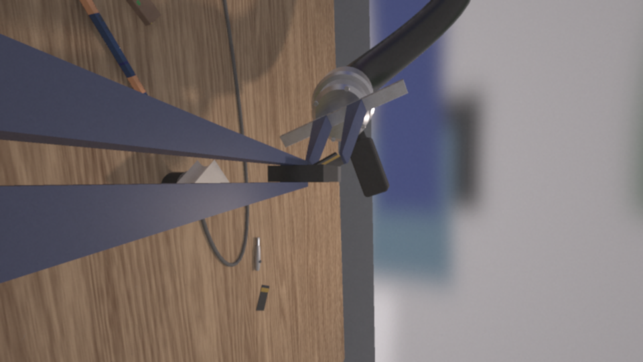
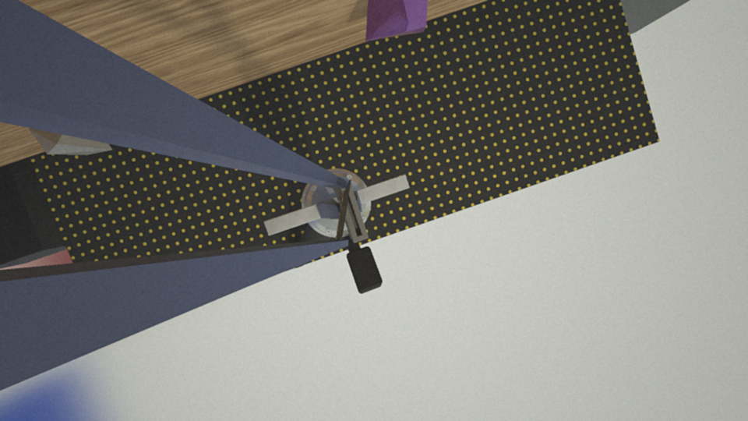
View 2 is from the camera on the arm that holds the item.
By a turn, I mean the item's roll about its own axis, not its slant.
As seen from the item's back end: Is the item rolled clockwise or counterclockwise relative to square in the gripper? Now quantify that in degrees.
Clockwise, 8°
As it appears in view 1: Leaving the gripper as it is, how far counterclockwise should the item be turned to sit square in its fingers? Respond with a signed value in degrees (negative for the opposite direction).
-8
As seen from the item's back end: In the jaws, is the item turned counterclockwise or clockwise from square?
Clockwise
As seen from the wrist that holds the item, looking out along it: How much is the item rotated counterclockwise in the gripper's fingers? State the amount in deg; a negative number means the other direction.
-8
